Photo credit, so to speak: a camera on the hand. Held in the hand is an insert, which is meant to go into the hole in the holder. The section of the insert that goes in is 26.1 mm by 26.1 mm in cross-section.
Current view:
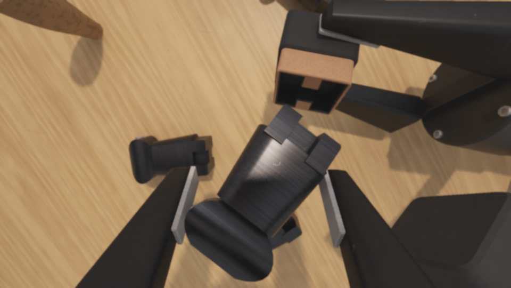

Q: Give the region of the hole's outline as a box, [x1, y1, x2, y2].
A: [276, 74, 345, 112]

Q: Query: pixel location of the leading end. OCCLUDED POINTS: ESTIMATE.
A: (303, 131)

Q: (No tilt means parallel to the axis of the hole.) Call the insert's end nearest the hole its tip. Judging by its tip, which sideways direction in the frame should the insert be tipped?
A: Left

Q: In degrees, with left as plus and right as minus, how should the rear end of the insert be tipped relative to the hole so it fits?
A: -23.7°

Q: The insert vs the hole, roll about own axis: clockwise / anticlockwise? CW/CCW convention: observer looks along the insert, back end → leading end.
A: Clockwise

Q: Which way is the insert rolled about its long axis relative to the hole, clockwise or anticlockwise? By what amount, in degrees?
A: Clockwise, 9.5 degrees

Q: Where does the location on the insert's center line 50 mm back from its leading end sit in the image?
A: (229, 234)

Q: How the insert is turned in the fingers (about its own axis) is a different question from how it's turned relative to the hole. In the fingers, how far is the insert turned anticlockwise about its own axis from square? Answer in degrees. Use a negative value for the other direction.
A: -8.2

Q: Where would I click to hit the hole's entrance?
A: (306, 95)

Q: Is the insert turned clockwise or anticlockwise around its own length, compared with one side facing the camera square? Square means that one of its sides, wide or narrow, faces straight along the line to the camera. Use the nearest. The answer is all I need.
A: Clockwise

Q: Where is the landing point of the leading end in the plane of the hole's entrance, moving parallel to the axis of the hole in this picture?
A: (311, 86)

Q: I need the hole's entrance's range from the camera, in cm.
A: 11.8 cm

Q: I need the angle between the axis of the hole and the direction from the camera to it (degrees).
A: 59.6 degrees

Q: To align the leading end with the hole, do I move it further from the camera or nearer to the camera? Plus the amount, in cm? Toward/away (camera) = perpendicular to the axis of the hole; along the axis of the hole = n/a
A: Further, 0.80 cm

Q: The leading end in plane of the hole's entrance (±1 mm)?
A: No
